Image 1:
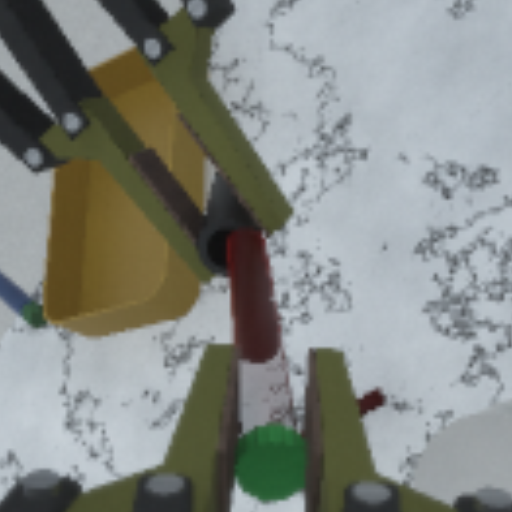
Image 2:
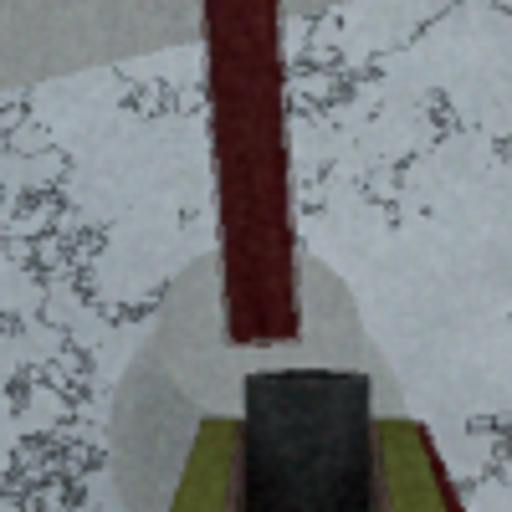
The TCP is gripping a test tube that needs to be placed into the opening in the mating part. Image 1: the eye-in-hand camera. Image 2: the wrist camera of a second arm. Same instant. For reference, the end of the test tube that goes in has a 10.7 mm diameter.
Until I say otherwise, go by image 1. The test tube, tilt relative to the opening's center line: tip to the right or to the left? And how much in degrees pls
Left, 6°
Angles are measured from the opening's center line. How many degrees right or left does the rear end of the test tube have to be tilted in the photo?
6° left.
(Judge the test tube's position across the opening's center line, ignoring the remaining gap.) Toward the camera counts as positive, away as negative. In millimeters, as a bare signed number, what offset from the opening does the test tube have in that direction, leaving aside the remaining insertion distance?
3
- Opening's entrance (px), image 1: (228, 248)
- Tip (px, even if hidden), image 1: (246, 245)
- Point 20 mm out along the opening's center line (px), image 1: (222, 280)
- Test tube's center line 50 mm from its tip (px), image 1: (257, 340)
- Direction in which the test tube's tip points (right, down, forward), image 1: [-0.08, -0.59, 0.80]
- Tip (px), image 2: (264, 346)
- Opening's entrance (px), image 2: (307, 376)
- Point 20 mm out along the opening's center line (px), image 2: (307, 221)
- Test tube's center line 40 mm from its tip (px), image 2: (242, 29)
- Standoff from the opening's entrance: 4 mm
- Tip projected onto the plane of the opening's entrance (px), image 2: (264, 375)
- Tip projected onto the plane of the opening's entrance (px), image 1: (247, 239)
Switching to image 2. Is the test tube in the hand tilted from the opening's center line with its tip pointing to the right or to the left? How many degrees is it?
Right, 4°
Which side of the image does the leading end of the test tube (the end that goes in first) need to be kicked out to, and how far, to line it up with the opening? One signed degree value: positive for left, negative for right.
4°
